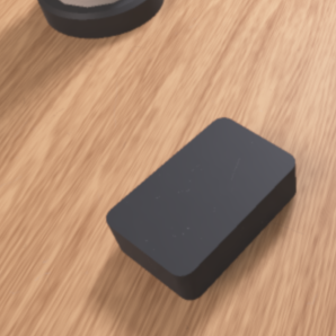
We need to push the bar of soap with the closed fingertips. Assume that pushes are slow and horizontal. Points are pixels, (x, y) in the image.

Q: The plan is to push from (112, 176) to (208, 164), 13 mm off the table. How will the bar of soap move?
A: It slides, and turns clockwise by about 20° (seen from above).
